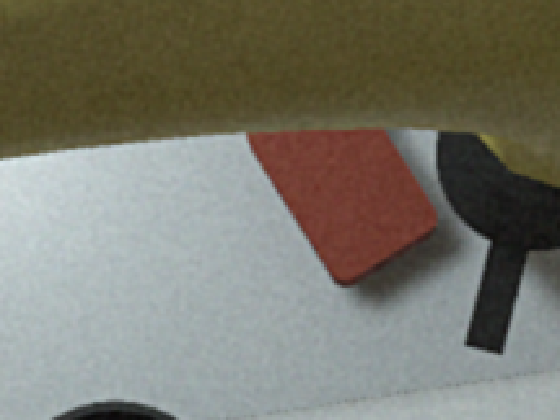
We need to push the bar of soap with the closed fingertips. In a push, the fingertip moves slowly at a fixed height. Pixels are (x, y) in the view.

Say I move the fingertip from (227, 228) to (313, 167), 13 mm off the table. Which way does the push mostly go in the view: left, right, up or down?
right

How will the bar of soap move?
It slides, and turns clockwise by about 25° (seen from above).
